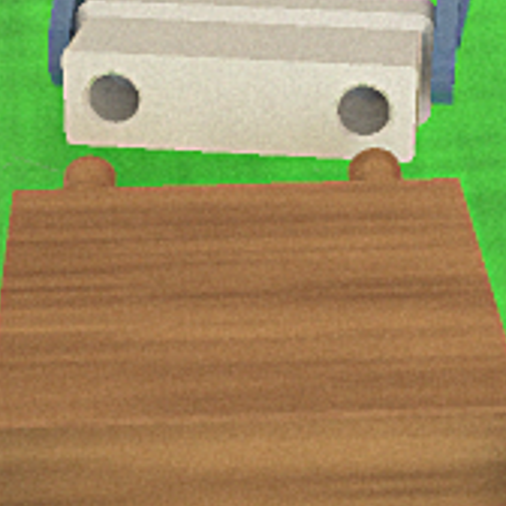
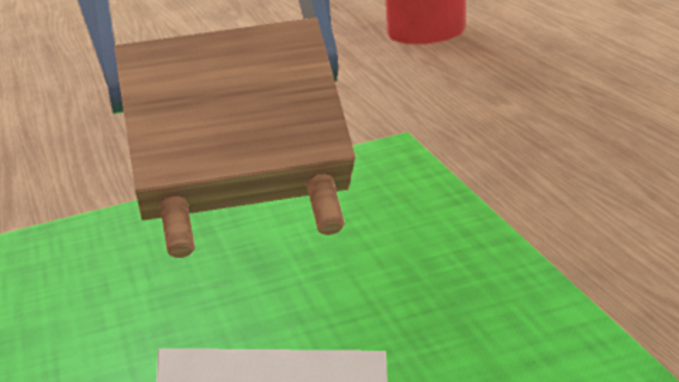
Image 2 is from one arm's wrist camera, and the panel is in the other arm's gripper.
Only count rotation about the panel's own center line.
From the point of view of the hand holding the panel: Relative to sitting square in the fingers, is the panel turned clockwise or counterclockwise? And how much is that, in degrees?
0°
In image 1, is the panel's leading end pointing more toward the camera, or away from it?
away
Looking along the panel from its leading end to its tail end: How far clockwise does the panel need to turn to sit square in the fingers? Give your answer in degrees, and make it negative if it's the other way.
0
